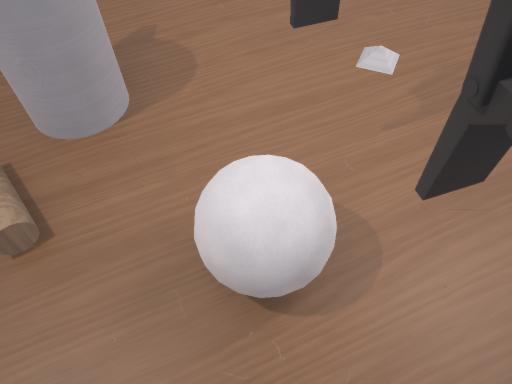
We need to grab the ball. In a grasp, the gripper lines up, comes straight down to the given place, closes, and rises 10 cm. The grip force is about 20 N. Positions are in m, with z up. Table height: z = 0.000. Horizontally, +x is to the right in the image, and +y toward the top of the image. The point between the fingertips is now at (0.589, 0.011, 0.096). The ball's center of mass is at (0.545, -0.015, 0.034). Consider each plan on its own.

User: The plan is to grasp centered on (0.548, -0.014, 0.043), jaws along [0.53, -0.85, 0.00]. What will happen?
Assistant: It's held firmly, and lifts cleanly.

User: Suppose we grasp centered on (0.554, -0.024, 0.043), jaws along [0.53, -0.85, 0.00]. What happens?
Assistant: It's held firmly, and lifts cleanly.

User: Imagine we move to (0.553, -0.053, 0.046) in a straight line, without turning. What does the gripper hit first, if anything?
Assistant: The ball

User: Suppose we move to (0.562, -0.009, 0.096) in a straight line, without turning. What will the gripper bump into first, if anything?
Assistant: Nothing

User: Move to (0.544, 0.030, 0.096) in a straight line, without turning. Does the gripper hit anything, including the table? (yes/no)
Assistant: no
